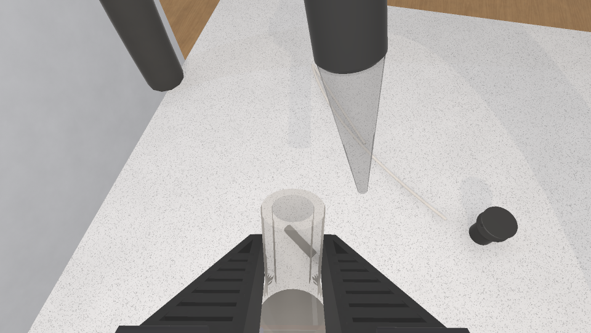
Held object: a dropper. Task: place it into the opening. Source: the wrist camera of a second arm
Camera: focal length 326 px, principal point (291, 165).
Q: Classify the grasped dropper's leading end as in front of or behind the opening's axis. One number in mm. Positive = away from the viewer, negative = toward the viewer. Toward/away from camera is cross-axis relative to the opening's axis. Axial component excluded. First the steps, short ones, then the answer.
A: Tip at (362, 190), opening at (293, 207)
Gap along the axis ≈ 19.6 mm
Pushed straight in, it lands at (353, 253)
Its miss has a component of 39.9 px toward the viewer
Scale that way ≈ 2.51 px/mm
Offset = 39.9 / 2.51 = 15.9 mm
Final answer: -15.9
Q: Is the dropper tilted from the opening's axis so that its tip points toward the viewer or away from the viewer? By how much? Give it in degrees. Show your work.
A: If it were straight, the dropper would be seen about 54° from end-on
It's seen about 42° from end-on
Its rear end leans 54 - 42 = 12° toward the viewer, so its tip points away from the viewer
Final answer: Away, 12°
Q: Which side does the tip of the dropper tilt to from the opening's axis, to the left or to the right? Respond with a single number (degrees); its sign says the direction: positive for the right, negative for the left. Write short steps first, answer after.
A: Tip at (362, 190)
30 mm back along its center line: (351, 64)
If it were straight, that would be at (382, 49)
The difference has a component of 33.7 px to the left
At about 6.13 px/mm, that's 33.7 / 6.13 = 5.5 mm
Its rear end leans asin(5.5 / 30) = 11° that way, so its tip points to the right
Final answer: 11
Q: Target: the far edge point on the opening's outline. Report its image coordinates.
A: (295, 194)
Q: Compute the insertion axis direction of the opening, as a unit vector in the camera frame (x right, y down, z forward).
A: [0.00, 0.85, 0.53]
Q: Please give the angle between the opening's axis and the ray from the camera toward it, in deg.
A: 50°
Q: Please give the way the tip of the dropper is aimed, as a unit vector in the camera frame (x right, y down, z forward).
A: [0.21, 0.72, 0.66]
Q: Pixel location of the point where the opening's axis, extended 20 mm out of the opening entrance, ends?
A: (293, 149)
